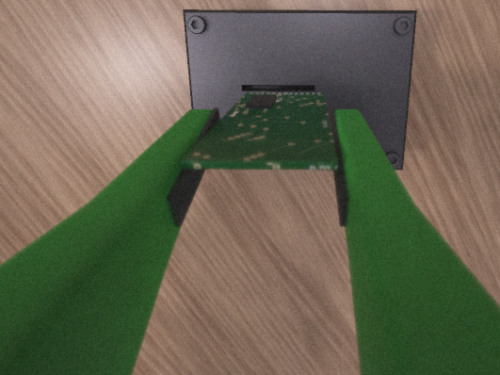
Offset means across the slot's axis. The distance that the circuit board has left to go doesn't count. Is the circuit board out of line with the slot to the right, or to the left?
right
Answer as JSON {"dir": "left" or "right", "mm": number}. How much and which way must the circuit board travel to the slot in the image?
{"dir": "left", "mm": 3}
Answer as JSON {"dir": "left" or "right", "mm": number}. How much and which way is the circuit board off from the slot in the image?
{"dir": "right", "mm": 3}
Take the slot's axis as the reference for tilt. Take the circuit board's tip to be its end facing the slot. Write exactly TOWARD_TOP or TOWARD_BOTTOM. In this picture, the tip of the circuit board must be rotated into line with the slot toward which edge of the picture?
TOWARD_BOTTOM
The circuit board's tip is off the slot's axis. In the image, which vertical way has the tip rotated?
Up
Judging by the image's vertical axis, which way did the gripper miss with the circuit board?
Down
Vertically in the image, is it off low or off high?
Low
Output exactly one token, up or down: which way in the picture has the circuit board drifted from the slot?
down
